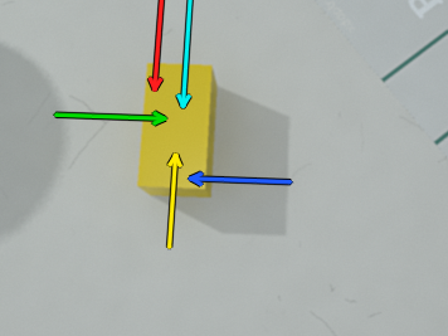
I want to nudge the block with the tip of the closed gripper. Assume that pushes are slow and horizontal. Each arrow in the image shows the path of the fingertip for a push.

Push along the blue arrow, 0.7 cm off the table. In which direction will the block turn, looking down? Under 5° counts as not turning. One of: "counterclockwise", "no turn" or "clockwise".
clockwise
